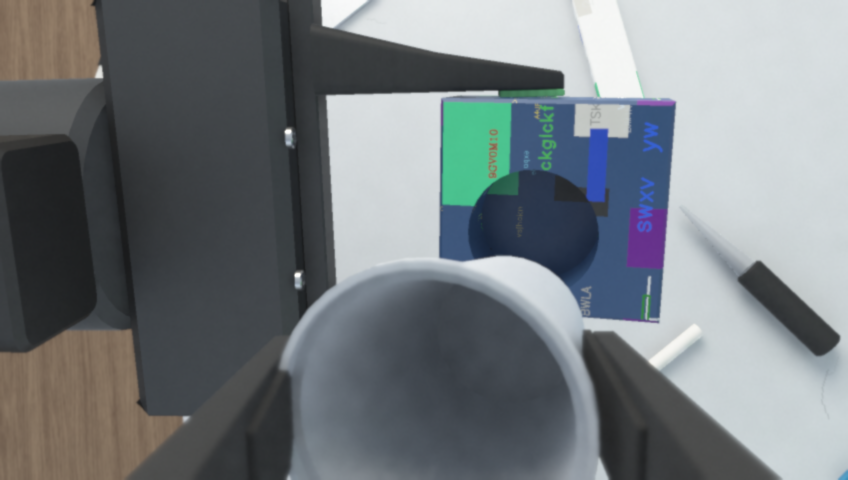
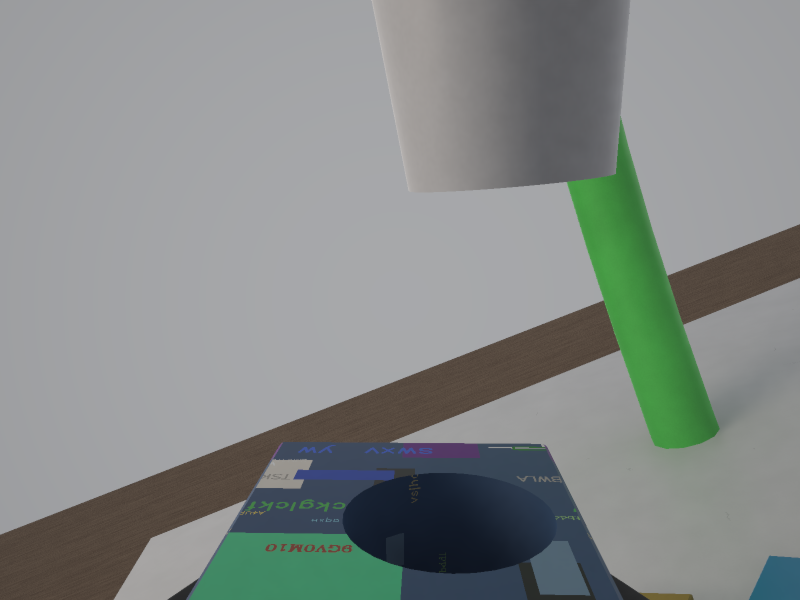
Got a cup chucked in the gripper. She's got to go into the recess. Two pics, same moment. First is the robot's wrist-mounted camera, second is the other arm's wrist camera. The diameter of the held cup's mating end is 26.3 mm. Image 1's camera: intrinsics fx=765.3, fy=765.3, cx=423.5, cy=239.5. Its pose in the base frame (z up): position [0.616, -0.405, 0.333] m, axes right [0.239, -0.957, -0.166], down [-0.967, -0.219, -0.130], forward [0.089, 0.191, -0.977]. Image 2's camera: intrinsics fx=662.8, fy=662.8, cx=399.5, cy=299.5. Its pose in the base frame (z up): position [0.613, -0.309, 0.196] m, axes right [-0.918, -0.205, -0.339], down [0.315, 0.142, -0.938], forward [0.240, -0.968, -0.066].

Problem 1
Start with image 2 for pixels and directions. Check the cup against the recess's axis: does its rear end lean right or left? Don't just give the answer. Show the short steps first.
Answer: Tip at [509, 181]
20 mm back along its center line: [500, 18]
If it were straight, that would be at [512, 19]
The difference has a component of 12.5 px left
At about 8.13 px/mm, that's 12.5 / 8.13 = 1.5 mm
Its rear end leans asin(1.5 / 20) = 4° that way, so its tip points right
=> left
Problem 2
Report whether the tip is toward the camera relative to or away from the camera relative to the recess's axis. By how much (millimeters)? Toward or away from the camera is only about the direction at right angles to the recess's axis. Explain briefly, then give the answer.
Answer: Image 2: tip at [509, 181], recess at [448, 515]
Image 1: tip at [506, 332], recess at [532, 234]
Let g be the gap along the axis, d the offset away from image 2's camera, and s the offset to the right in image 2
s ≈ 7.7 mm
In image 2 it looks 41.4 mm out along the axis: 0.9 g + 0.44 d - 0.02 s = 41.4
In image 1 it looks 3.8 mm across the axis (right is positive): 0.94 d + 0.34 s = 3.8
Solving: g = 45.6 mm, d = 1.3 mm
=> 1.3 mm away
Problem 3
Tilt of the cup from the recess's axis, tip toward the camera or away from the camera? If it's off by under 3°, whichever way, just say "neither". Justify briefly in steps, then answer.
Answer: If it were straight, the cup would be seen about 92° from end-on
It's seen about 87° from end-on
Its rear end leans 92 - 87 = 5° toward the camera, so its tip points away from the camera
=> away
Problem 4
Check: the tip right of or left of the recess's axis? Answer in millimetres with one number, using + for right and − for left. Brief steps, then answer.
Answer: Tip at [509, 181], recess at [448, 515]
Gap along the axis ≈ 45.7 mm
Pushed straight in, it lands at [503, 513]
Its miss has a component of 55.4 px right
Scale that way ≈ 7.22 px/mm
Offset = 55.4 / 7.22 = 7.7 mm
=> 7.7
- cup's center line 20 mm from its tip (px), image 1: [479, 364]
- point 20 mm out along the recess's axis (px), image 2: [449, 375]
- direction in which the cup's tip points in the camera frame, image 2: [0.09, 0.97, 0.21]
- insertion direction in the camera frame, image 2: [0.01, 0.99, 0.14]
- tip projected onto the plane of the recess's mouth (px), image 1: [533, 267]
